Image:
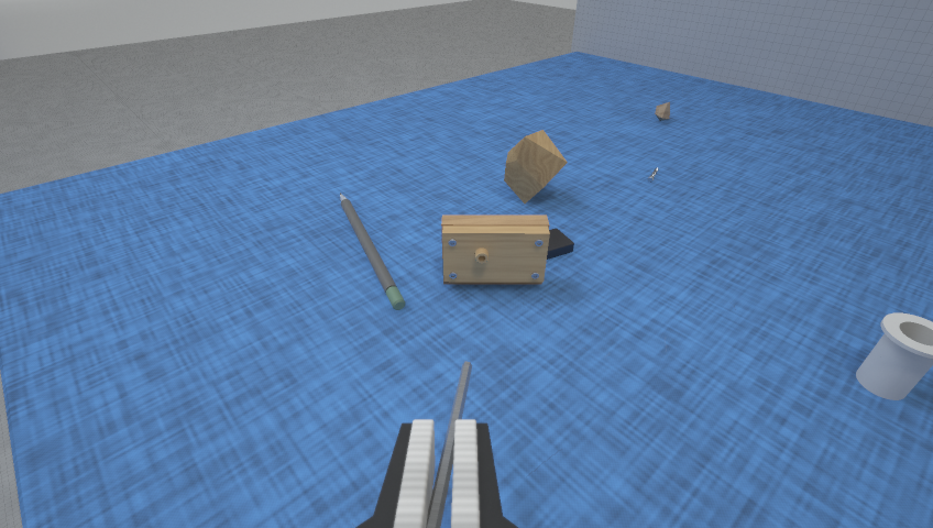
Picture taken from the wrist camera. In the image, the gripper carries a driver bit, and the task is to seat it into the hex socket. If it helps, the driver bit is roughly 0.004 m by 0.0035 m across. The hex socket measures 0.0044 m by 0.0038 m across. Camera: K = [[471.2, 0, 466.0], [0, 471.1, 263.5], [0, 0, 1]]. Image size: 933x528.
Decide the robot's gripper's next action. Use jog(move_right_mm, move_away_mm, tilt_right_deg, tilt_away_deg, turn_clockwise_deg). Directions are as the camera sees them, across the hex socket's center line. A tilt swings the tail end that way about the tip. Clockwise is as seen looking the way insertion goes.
jog(7.9, 8.0, 6, 18, 0)

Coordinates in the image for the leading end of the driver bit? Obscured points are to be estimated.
(467, 365)

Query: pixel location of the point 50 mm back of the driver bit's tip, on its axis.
(448, 452)

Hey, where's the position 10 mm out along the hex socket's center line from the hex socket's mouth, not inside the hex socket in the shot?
(482, 269)

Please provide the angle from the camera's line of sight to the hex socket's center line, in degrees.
36°

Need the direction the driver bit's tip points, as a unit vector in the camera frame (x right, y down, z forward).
[0.12, -0.32, 0.94]

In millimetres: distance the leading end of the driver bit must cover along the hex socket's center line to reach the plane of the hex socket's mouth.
83.7 mm

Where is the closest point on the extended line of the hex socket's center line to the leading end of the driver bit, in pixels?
(487, 378)

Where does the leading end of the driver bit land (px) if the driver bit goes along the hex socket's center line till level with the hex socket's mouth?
(467, 246)

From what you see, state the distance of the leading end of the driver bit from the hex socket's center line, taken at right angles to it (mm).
11.2 mm
